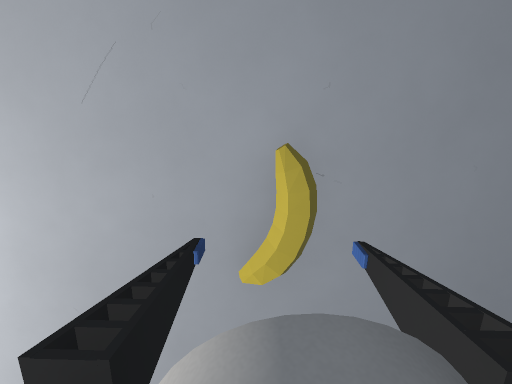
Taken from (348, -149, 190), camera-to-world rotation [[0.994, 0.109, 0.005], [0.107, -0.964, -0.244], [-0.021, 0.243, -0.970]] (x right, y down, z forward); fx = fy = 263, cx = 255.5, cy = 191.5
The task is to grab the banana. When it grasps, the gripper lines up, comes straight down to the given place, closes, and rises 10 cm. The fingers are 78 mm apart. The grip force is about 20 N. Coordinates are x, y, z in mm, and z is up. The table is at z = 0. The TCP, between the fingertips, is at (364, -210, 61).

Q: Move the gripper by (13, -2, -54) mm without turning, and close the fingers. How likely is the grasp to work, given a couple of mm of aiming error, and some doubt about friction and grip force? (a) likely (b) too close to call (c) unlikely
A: a

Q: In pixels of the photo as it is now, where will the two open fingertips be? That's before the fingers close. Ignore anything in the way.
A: (237, 216) and (344, 218)
